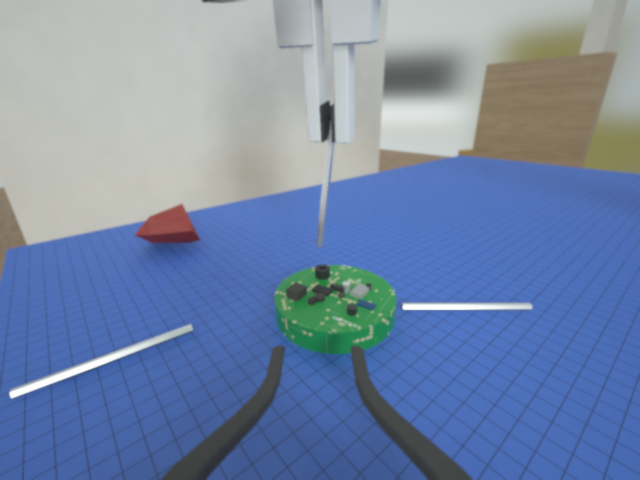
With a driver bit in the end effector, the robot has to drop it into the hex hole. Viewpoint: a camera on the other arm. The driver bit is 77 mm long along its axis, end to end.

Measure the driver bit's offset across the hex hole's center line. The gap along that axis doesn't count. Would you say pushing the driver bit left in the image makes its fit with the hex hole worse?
Yes
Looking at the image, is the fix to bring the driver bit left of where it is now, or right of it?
The fix is to bring it right.
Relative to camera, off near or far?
Near
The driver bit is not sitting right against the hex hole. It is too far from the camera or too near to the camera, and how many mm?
Too near to the camera, by 2.5 mm.
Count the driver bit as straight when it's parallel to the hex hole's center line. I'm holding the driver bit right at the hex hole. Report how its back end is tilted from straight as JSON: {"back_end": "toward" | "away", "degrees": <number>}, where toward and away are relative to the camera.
{"back_end": "away", "degrees": 6}
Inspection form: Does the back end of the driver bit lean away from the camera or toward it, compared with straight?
The back end leans 6° away from the camera.
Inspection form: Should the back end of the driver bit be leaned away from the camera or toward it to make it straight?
The back end should be leaned 6° toward the camera.
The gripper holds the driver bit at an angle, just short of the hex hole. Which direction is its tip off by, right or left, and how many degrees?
Left, 7 degrees
